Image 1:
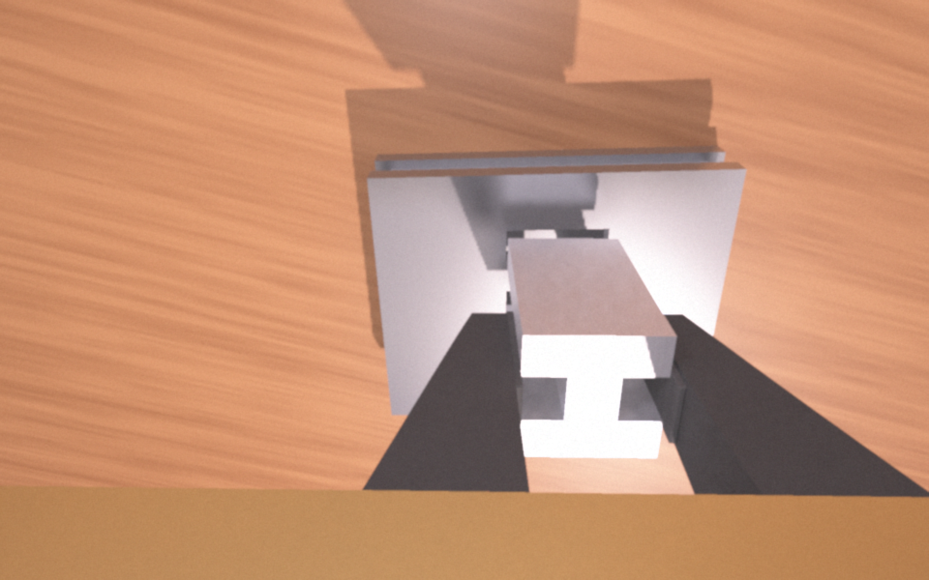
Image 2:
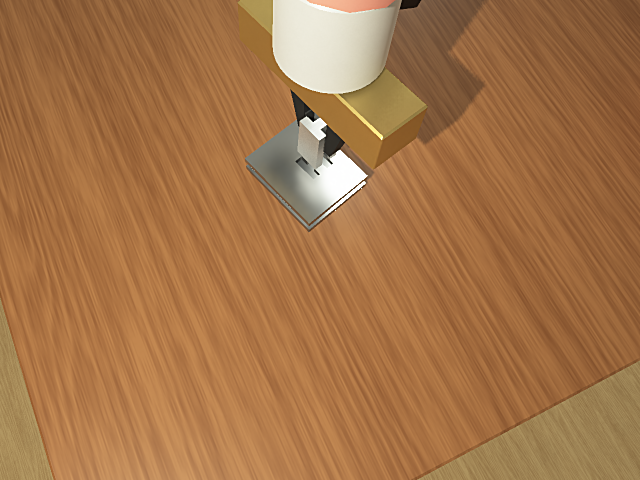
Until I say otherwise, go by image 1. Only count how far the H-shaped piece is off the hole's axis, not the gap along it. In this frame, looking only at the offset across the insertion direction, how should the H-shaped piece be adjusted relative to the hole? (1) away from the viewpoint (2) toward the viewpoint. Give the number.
1
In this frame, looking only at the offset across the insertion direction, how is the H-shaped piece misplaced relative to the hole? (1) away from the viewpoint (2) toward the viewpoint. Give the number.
2
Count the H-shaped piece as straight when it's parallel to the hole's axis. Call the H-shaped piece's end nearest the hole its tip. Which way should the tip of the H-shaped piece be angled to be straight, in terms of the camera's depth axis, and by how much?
Toward the camera, 4°
